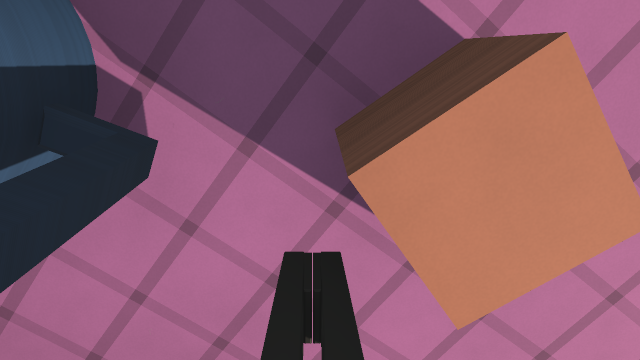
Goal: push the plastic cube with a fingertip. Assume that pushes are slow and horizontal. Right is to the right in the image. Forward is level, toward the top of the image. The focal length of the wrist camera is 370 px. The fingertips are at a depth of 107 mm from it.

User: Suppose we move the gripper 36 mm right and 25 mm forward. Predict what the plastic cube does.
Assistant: It slides along with almost no turn.

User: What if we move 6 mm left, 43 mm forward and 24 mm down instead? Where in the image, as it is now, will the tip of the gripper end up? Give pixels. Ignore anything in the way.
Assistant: (293, 114)

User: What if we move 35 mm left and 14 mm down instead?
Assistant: (204, 251)

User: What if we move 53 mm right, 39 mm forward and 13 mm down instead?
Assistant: (494, 134)

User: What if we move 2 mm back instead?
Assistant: (312, 282)

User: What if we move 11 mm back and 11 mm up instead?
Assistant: (312, 335)

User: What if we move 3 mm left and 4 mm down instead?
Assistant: (303, 269)
